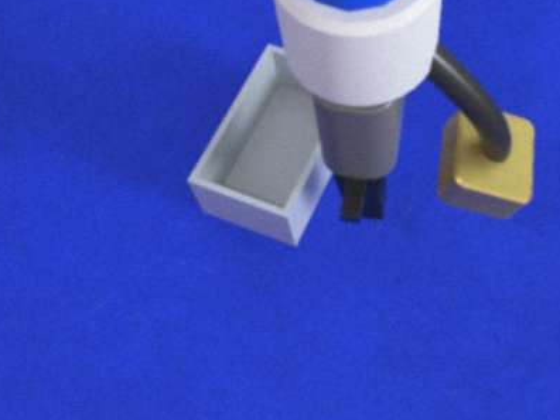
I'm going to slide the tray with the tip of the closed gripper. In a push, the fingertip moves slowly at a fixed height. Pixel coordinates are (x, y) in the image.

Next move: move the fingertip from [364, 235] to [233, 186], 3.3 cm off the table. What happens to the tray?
It slides, and turns clockwise by about 35° (seen from above).
